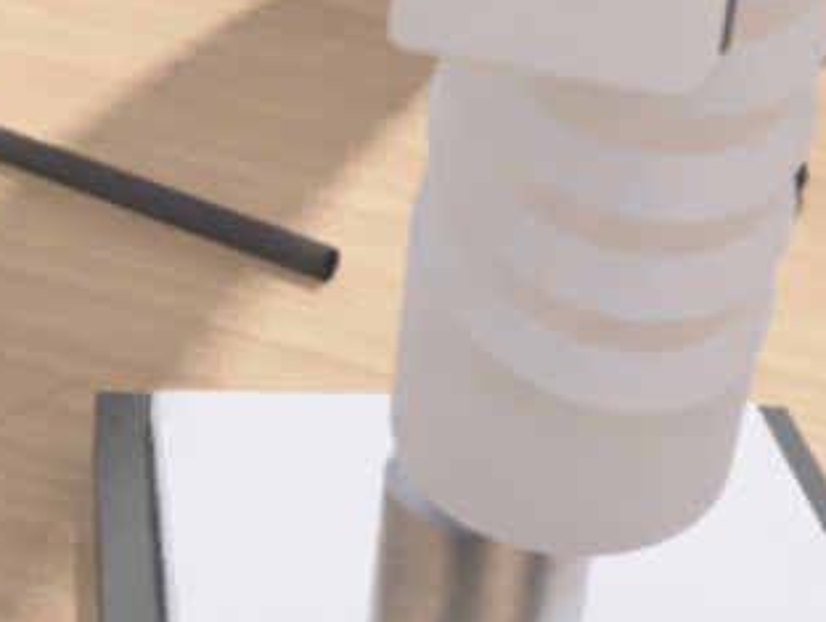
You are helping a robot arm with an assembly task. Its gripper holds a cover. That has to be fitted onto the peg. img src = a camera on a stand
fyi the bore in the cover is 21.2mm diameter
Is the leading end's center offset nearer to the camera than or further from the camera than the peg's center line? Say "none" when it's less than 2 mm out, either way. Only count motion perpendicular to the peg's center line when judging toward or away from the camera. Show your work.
Leading end at (560, 429), peg at (493, 480)
Gap along the axis ≈ 7.3 mm
Pushed straight on, it lands at (551, 496)
Its miss has a component of 7.3 px nearer to the camera
Scale that way ≈ 5.53 px/mm
Offset = 7.3 / 5.53 = 1.3 mm
=> none
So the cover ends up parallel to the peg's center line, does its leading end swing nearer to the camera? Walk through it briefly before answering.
If it were straight, the cover would be seen about 60° from end-on
It's seen about 46° from end-on
Its top leans 60 - 46 = 14° nearer to the camera, so its leading end points further from the camera
=> yes
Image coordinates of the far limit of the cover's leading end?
(575, 317)
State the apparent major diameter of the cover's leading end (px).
345 px
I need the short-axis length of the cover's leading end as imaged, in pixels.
239 px
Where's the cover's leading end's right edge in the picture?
(732, 457)
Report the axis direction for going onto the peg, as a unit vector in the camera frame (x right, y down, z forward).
[-0.10, 0.92, 0.37]
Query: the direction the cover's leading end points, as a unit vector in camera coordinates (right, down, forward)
[-0.08, 0.81, 0.59]
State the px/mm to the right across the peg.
10.5
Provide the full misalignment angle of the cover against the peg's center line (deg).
14 deg
